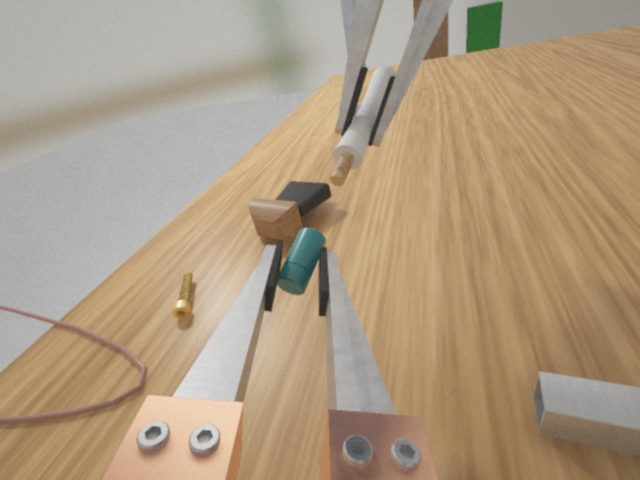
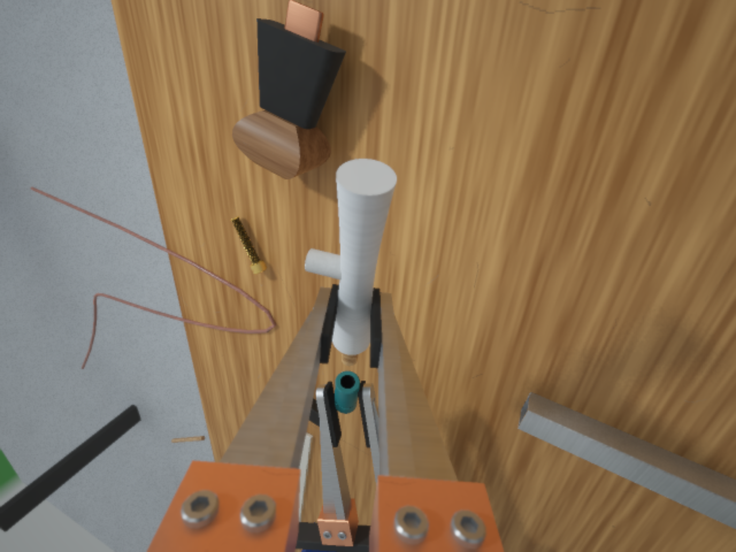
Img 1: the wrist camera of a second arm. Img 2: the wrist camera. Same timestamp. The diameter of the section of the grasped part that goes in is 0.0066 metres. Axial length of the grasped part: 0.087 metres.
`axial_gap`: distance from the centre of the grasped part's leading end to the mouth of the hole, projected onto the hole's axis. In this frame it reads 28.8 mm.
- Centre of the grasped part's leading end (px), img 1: [336, 180]
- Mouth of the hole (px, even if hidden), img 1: [313, 236]
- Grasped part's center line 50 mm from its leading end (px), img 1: [367, 115]
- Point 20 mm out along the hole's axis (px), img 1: [329, 201]
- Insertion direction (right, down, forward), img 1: [-0.34, 0.76, -0.55]
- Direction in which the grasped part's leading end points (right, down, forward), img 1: [-0.34, 0.76, -0.55]
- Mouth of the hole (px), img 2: [347, 381]
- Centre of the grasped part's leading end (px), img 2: [349, 358]
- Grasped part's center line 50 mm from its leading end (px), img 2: [357, 278]
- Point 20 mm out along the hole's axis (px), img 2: [349, 360]
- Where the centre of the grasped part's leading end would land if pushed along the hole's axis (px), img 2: [346, 390]
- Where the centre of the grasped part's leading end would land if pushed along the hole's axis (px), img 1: [313, 230]
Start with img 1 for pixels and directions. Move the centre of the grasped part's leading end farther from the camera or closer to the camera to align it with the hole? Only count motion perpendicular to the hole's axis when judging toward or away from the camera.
Farther
